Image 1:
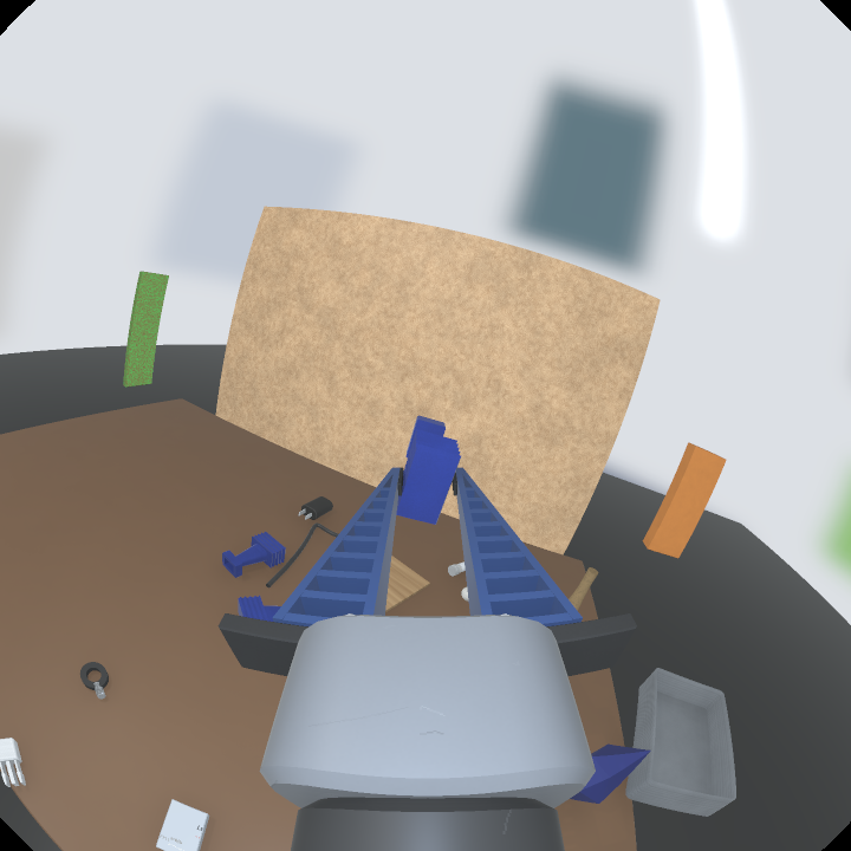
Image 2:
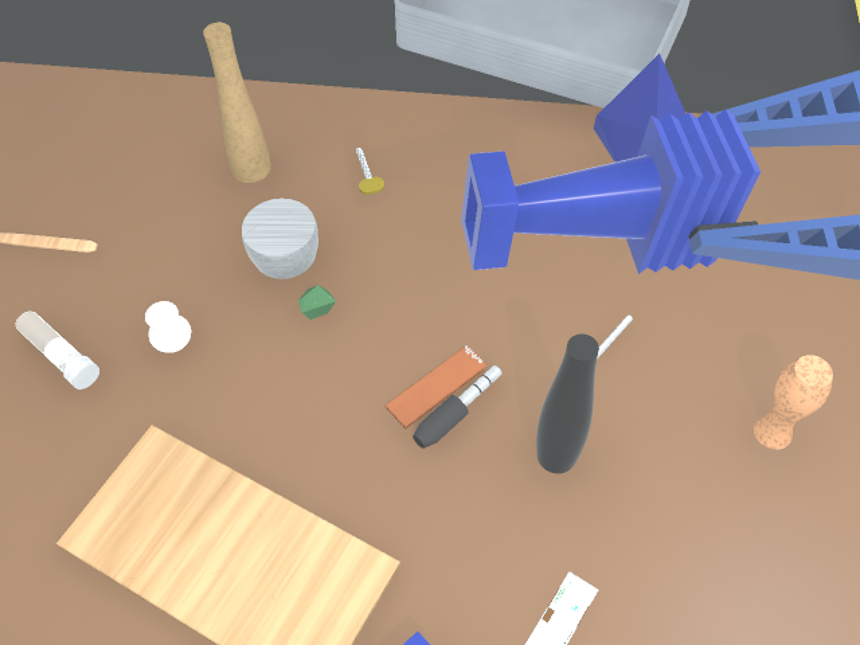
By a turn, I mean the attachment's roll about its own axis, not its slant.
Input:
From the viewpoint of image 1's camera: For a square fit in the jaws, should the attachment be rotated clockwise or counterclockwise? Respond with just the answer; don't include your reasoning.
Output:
counterclockwise
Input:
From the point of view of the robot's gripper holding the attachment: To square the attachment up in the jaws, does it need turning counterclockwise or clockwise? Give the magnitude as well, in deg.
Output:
17° counterclockwise
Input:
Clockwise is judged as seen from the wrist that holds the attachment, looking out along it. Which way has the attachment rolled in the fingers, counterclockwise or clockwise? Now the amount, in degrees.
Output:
17° clockwise
